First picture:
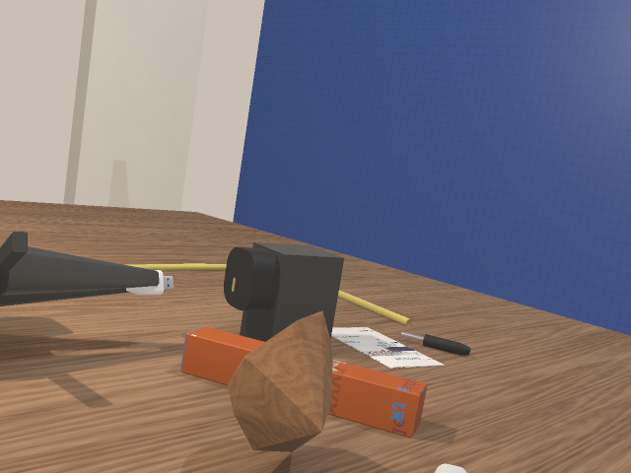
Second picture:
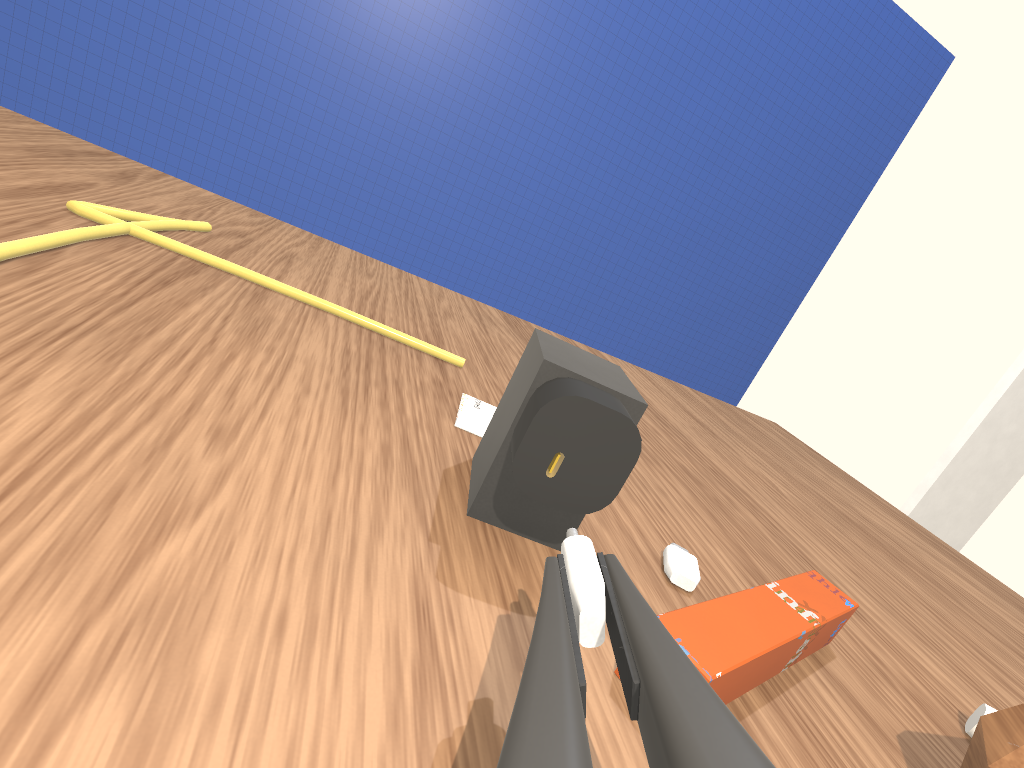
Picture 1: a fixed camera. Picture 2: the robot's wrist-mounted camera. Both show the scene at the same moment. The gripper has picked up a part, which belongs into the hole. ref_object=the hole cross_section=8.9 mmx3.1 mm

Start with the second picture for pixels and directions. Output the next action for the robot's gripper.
Twist the part 26.4° clockwise, as seen from its rear end. Then slide it straight in.
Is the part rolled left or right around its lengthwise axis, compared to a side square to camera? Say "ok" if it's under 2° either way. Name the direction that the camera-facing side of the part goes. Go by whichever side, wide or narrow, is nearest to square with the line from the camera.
Right
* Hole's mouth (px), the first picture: (233, 284)
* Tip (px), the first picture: (172, 283)
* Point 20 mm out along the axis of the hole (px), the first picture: (203, 283)
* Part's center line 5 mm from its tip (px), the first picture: (164, 282)
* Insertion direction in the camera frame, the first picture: [0.81, 0.05, 0.59]
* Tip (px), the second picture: (571, 542)
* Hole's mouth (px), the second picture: (555, 465)
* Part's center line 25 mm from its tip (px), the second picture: (590, 620)
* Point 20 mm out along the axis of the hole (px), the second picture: (562, 499)
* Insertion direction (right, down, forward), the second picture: [-0.03, -0.33, 0.94]
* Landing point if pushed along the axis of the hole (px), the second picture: (555, 465)
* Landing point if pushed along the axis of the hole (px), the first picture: (233, 284)
